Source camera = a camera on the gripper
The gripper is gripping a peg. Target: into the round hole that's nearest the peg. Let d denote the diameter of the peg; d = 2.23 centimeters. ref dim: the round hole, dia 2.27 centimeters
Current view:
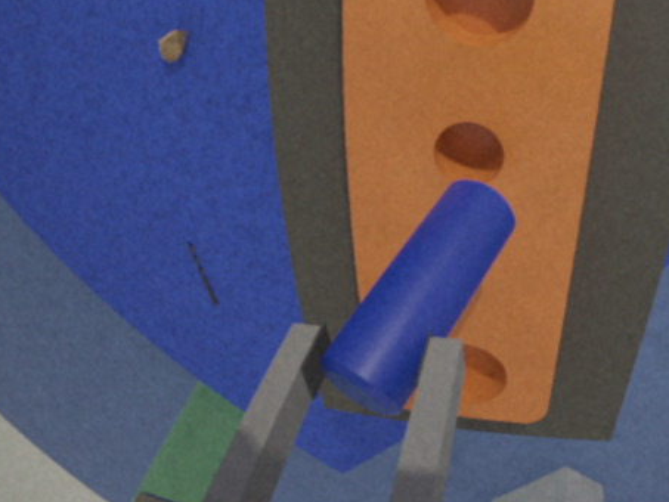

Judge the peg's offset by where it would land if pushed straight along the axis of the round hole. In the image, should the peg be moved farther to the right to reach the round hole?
No
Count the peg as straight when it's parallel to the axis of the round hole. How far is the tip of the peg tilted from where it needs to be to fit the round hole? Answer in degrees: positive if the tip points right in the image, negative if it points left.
+17°
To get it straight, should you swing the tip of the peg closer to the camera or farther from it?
farther
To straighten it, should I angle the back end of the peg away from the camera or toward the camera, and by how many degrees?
Toward the camera, 24 degrees
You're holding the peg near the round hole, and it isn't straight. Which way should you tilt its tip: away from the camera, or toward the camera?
away
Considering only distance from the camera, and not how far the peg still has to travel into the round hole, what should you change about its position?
Move it closer to the camera
